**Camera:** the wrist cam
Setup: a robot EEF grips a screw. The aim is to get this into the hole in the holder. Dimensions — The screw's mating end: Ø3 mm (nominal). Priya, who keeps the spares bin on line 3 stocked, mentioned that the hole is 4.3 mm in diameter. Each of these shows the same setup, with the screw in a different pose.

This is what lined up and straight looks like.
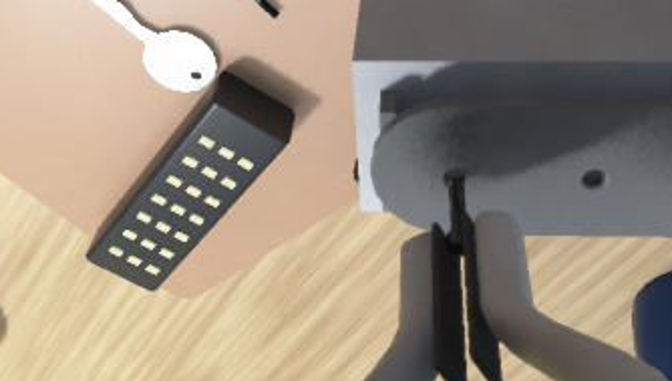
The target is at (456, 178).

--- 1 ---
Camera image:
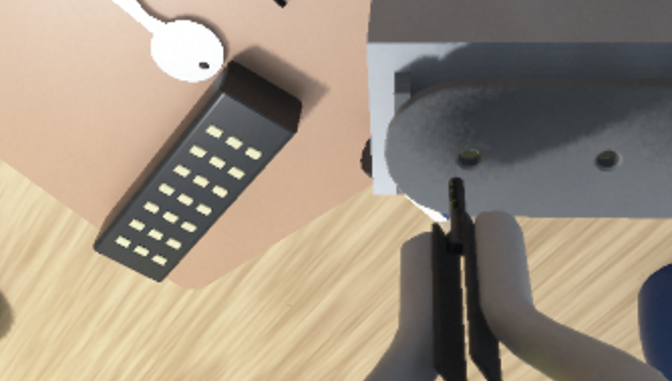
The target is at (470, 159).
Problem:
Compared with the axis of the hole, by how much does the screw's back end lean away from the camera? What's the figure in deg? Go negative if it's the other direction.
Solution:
0
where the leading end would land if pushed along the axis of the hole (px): (455, 169)

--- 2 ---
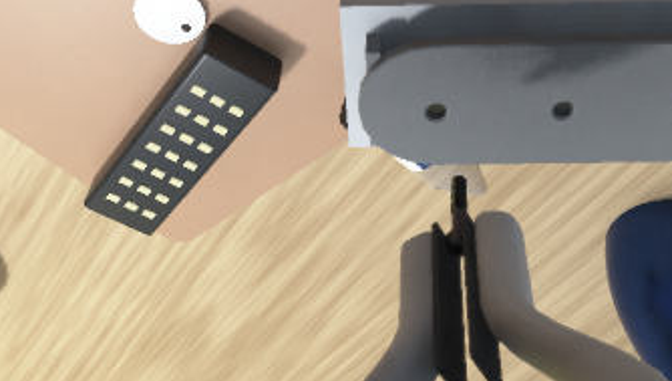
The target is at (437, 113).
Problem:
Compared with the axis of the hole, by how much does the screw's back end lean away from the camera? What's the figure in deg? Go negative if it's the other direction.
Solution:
-1
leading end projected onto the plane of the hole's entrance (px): (452, 116)

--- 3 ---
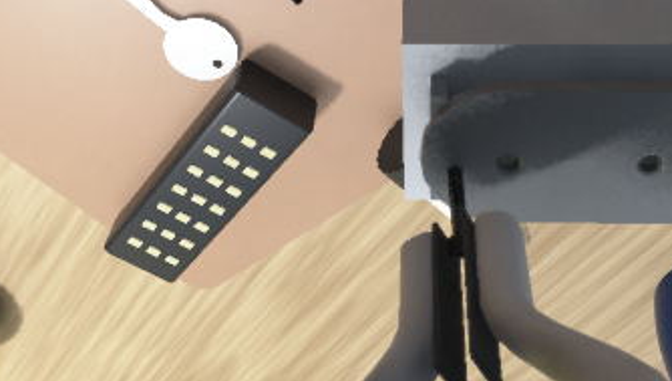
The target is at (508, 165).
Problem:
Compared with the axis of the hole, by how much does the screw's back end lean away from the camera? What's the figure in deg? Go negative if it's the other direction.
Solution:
19
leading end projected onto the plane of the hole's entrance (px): (454, 166)

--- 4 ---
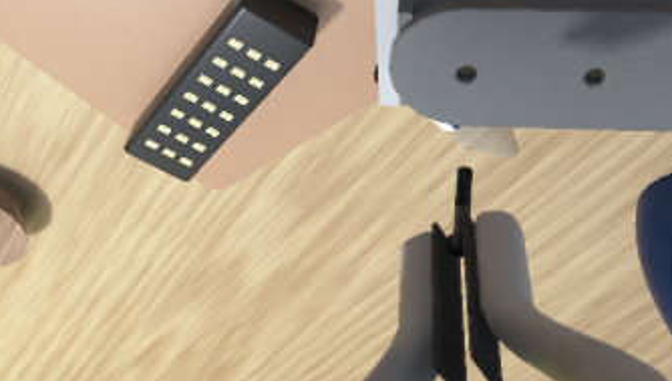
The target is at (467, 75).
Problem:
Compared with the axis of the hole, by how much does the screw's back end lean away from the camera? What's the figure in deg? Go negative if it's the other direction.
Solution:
11
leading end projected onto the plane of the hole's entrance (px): (463, 84)

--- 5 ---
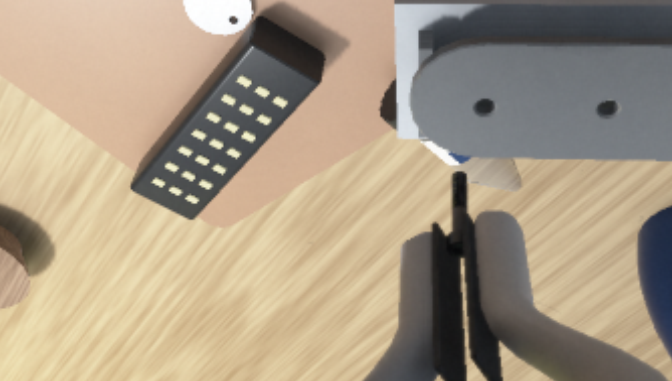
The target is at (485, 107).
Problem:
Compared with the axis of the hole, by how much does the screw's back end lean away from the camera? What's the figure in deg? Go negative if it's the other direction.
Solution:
5
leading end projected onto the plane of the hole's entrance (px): (456, 91)
